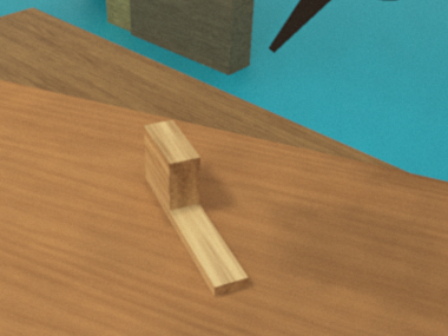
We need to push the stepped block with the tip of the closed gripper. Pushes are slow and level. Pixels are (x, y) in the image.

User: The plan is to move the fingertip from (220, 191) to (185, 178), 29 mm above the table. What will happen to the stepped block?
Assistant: It slides along with almost no turn.
